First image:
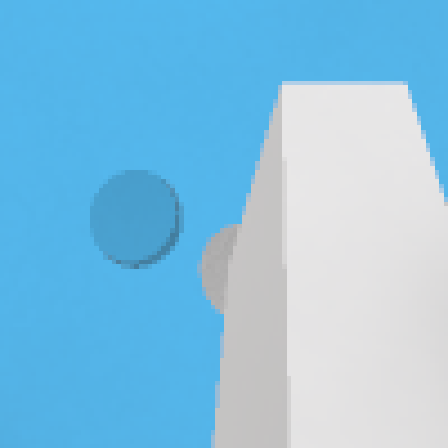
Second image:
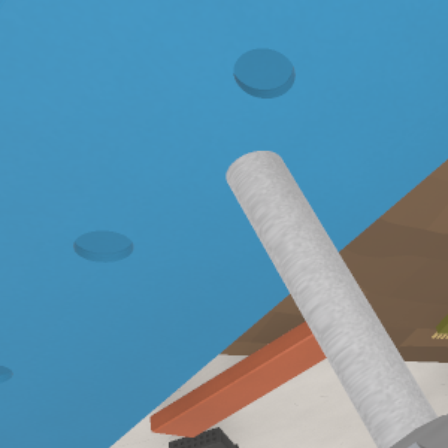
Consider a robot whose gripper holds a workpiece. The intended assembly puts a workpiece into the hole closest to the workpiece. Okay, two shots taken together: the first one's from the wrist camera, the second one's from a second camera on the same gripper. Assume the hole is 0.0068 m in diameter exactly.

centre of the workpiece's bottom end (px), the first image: [246, 272]
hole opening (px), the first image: [135, 218]

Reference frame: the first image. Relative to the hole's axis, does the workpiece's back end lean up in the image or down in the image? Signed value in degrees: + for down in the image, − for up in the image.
-14

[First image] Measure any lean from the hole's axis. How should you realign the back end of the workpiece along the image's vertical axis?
Tilt it down
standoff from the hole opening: 0.0136 m

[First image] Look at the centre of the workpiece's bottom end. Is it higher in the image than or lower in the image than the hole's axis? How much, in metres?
lower, 0.0005 m
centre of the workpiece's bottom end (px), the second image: [255, 171]
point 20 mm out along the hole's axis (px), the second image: [299, 195]
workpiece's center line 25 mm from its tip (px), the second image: [365, 360]
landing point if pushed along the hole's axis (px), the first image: [191, 224]
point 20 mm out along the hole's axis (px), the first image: [213, 293]
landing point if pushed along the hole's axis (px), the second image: [236, 91]
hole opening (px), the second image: [265, 74]

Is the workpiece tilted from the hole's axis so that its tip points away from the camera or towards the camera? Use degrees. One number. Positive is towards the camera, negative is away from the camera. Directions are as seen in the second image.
8
